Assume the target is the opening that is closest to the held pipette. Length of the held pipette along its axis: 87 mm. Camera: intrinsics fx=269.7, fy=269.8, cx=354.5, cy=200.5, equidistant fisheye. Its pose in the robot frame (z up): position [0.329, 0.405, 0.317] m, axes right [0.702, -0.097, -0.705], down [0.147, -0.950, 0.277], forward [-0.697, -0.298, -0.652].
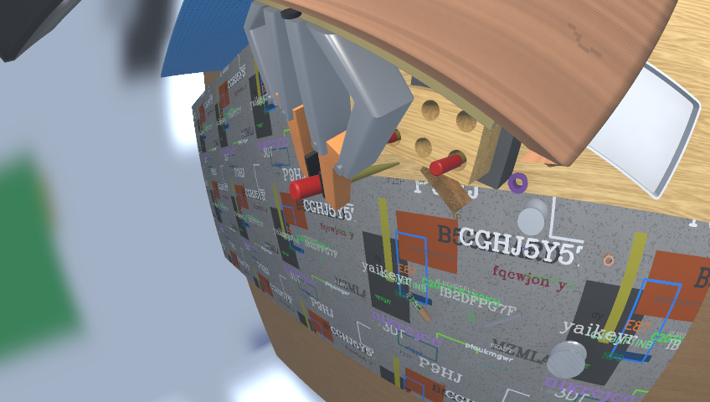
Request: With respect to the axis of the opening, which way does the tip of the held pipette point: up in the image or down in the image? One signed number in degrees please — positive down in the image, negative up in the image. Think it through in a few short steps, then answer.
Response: Tip at x=398, y=163
50 mm back along its center line: x=347, y=176
If it were straight, that would be at x=348, y=178
The difference has a component of 2.0 px up in the image
At about 1.69 px/mm, that's 2.0 / 1.69 = 1.2 mm
Its rear end leans asin(1.2 / 50) = 1° that way, so its tip points down in the image
Final answer: +1

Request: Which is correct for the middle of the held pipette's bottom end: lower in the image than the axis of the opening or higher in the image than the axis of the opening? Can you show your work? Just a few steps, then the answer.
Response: Tip at x=398, y=163, opening at x=423, y=147
Gap along the axis ≈ 43.1 mm
Pushed straight in, it lands at x=428, y=154
Its miss has a component of 8.0 px down in the image
Scale that way ≈ 1.18 px/mm
Offset = 8.0 / 1.18 = 6.8 mm
Final answer: lower

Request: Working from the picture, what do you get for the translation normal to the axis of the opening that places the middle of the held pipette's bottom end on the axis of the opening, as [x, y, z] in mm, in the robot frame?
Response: [-4.8, 5.8, 0.0]

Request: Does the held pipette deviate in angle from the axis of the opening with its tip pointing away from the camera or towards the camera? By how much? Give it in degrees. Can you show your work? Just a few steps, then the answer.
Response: If it were straight, the held pipette would be seen about 38° from end-on
It's seen about 39° from end-on
Its rear end leans 39 - 38 = 1° away from the camera, so its tip points towards the camera
Final answer: 1° towards

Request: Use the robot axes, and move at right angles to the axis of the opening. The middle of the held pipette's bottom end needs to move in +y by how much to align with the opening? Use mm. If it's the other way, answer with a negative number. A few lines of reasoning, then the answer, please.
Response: Move down in the image ≈ -6.8 mm, along [0.26, -0.97, 0.00]
Move away from the camera ≈ 3.2 mm, along [-0.97, -0.26, 0.00]
y: -6.8 × -0.97 + 3.2 × -0.26 = 5.8 mm
Final answer: +5.8

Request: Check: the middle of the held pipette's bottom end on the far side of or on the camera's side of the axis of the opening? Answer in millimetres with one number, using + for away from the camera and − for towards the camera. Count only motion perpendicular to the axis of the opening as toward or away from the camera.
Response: -3.2

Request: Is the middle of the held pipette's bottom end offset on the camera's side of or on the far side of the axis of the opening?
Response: camera's side

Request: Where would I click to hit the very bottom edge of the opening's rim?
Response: x=425, y=157

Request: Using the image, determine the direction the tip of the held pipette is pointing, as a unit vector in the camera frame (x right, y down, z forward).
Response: [0.73, -0.26, 0.64]

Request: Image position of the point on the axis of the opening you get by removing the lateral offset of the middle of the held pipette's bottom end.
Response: x=392, y=155
